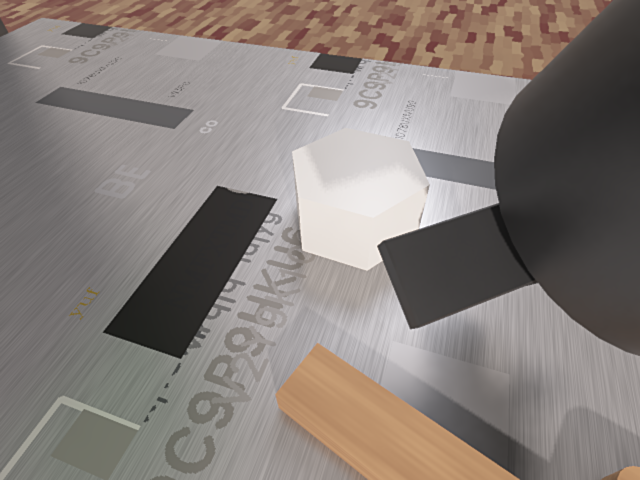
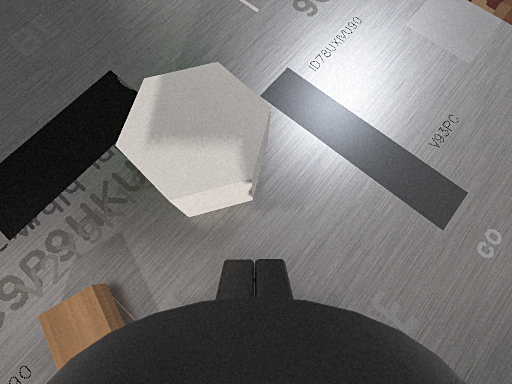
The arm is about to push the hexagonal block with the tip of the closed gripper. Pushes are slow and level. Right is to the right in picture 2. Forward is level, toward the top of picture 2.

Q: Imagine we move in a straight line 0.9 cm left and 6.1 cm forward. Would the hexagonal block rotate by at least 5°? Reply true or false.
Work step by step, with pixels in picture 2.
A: The push goes from (254, 279) to (235, 149).
In picture 2, it goes mostly up.
The center of mass is at (202, 144). Projected to the push's height, it's at (199, 137).
The push's line passes right of the center of mass.
Pushing up, right of the center of mass, turns it counterclockwise.
Answer: true
